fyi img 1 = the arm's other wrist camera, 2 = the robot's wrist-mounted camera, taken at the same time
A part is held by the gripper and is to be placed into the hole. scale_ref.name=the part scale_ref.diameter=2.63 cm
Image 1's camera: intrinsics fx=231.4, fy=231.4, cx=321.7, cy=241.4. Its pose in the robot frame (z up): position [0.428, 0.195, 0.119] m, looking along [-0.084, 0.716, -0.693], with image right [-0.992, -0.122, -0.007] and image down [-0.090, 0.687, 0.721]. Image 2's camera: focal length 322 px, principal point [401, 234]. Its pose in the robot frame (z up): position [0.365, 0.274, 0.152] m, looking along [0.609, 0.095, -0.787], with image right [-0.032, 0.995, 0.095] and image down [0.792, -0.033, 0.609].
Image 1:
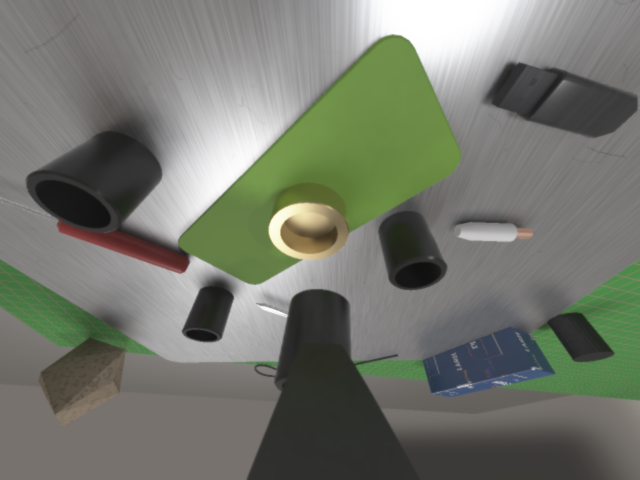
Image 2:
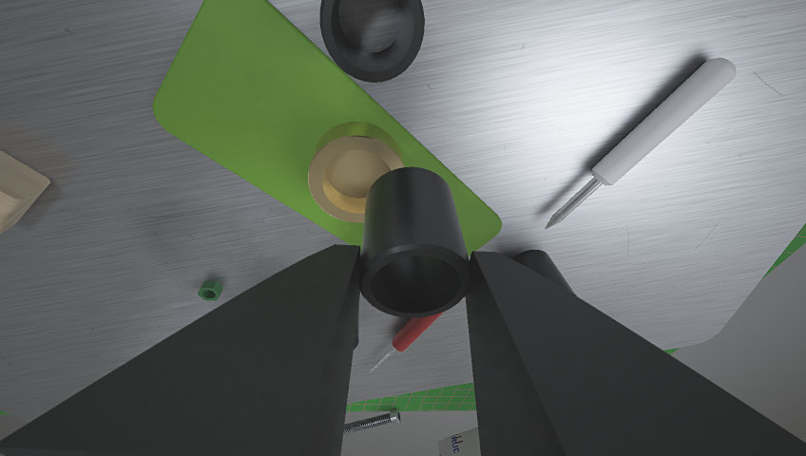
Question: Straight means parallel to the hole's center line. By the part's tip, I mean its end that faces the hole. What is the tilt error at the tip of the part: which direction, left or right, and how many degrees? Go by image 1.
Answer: Right, 4°
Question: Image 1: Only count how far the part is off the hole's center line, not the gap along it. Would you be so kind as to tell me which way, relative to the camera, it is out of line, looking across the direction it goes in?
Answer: Away from the camera
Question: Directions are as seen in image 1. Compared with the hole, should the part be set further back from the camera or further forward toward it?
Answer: Further forward
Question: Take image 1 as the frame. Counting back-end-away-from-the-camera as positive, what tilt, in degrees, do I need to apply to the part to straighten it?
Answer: 4 degrees
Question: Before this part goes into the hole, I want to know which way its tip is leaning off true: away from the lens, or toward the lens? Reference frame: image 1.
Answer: Away from the lens
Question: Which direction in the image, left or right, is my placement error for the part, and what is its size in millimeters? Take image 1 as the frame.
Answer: Right, 6.3 mm
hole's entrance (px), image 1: [308, 235]
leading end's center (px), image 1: [320, 307]
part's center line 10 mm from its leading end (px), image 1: [318, 329]
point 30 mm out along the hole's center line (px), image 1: [305, 291]
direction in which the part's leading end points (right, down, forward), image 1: [0.07, -0.67, 0.74]
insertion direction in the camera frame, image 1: [0.01, -0.72, 0.69]
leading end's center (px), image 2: [409, 205]
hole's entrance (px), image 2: [358, 183]
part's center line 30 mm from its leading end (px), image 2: [415, 282]
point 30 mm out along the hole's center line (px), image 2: [357, 231]
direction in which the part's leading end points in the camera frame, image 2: [-0.03, -0.67, 0.74]
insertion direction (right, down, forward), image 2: [-0.10, -0.61, 0.79]
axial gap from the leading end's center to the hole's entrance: 27.6 mm
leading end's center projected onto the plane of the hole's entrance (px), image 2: [400, 164]
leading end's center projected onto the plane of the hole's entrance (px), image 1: [320, 258]
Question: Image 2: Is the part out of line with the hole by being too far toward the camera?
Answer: Yes
